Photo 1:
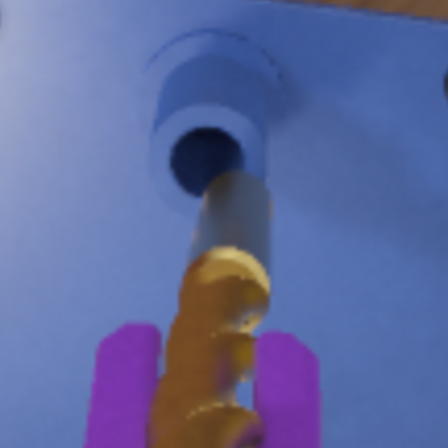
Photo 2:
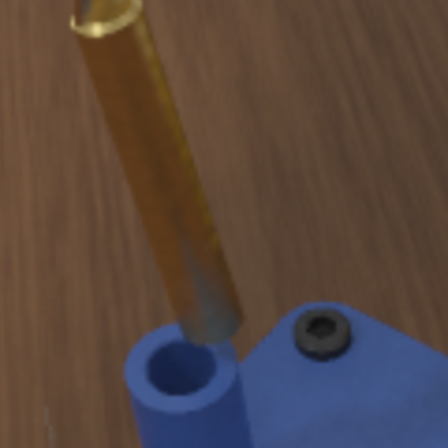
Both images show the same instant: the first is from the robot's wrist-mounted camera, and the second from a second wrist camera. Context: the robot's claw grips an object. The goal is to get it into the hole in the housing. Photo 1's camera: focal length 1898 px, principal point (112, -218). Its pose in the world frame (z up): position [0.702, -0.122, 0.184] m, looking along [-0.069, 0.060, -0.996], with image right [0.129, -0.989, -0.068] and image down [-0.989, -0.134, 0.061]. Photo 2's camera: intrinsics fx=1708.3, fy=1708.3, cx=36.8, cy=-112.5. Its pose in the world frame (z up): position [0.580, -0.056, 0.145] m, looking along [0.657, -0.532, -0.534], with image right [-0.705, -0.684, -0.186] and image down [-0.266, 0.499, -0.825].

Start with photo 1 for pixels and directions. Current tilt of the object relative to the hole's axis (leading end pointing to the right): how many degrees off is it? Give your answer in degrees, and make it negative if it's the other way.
1
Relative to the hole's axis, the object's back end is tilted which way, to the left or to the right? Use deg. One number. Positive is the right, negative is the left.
-1
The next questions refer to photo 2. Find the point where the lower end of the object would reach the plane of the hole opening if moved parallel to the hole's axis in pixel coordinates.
(219, 356)
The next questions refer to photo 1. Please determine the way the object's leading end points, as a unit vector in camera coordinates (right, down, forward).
[0.09, 0.06, 0.99]
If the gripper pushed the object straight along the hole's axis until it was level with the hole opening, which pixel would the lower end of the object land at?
(237, 191)
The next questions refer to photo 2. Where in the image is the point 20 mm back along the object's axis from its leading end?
(154, 153)
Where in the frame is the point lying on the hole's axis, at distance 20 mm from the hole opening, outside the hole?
(146, 203)
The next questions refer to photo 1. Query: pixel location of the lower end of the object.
(237, 205)
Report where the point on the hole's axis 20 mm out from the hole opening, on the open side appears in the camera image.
(202, 233)
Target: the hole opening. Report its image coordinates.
(207, 163)
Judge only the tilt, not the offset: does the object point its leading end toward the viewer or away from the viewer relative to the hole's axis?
Away
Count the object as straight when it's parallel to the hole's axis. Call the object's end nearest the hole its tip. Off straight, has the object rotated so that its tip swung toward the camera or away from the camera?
Away from the camera
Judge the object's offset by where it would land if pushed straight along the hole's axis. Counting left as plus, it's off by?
-3 mm
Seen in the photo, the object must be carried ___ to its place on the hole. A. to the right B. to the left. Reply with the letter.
B
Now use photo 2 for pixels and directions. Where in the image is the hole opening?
(181, 366)
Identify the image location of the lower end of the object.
(213, 325)
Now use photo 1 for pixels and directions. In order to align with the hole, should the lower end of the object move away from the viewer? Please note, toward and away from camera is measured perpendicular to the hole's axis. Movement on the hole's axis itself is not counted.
No
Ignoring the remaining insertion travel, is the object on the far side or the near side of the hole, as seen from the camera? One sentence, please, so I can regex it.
It is on the far side.
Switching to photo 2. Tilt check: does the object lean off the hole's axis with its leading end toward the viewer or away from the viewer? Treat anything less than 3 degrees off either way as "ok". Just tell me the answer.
Toward
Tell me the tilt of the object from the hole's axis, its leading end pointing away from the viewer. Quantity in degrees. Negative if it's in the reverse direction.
-4
